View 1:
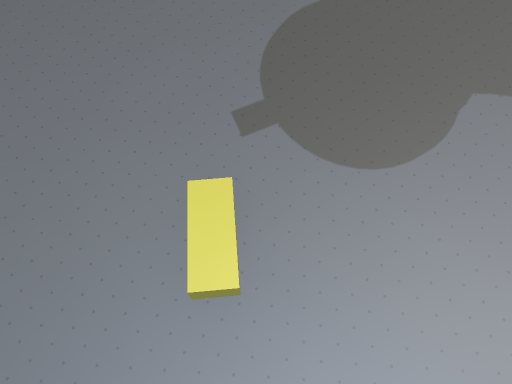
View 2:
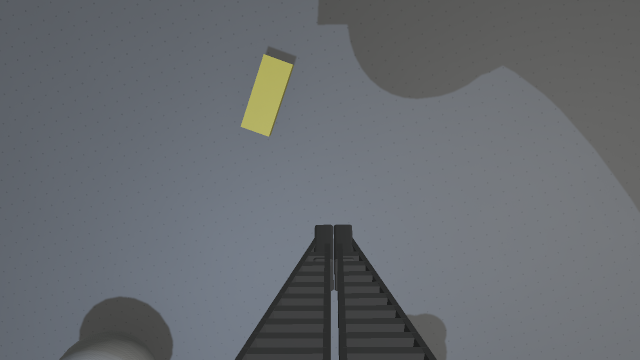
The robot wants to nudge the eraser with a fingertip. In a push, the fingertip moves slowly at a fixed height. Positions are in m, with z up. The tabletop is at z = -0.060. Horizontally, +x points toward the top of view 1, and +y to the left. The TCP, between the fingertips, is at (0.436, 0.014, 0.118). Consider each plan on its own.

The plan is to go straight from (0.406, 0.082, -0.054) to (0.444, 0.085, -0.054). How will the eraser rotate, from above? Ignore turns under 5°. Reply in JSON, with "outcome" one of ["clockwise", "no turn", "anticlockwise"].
{"outcome": "clockwise"}

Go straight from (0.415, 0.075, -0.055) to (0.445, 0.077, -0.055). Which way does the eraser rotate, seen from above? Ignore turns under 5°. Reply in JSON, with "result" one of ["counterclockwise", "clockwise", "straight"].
{"result": "straight"}

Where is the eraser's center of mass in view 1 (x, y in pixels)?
(212, 235)

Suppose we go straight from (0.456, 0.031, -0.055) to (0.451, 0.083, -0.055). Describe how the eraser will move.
It slides, and turns clockwise by about 45° (seen from above).

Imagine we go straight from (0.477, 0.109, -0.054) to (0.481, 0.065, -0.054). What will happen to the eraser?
It slides, and turns clockwise by about 60° (seen from above).
